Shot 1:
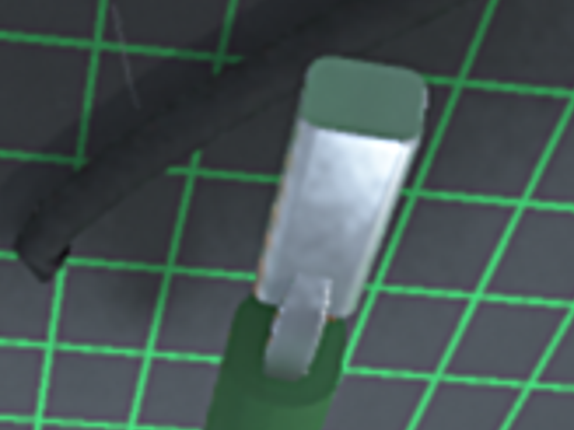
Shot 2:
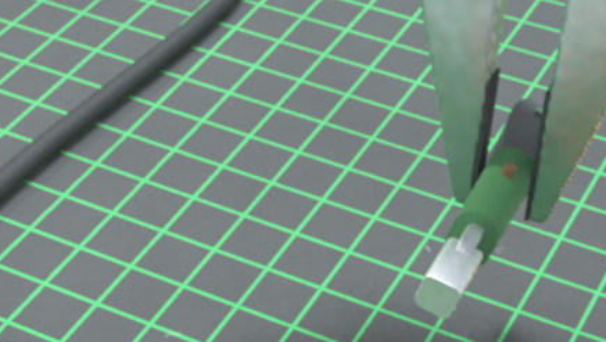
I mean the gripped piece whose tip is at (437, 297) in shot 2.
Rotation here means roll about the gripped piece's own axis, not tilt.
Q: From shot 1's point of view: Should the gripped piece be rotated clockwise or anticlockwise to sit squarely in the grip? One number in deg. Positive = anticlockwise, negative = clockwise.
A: 15
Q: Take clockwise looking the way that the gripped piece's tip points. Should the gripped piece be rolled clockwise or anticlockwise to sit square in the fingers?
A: Clockwise
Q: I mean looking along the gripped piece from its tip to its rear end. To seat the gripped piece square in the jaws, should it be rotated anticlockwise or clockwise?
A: Anticlockwise
